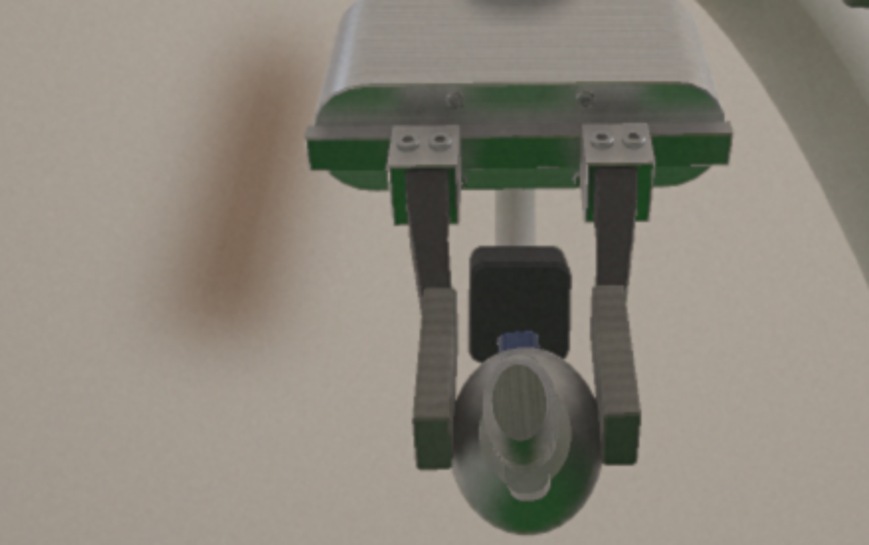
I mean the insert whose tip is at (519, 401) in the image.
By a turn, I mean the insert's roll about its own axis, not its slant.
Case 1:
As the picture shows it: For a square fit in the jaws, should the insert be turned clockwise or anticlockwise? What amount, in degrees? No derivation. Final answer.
Clockwise, 4 deg
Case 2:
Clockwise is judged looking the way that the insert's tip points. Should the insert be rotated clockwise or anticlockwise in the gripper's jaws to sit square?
Anticlockwise
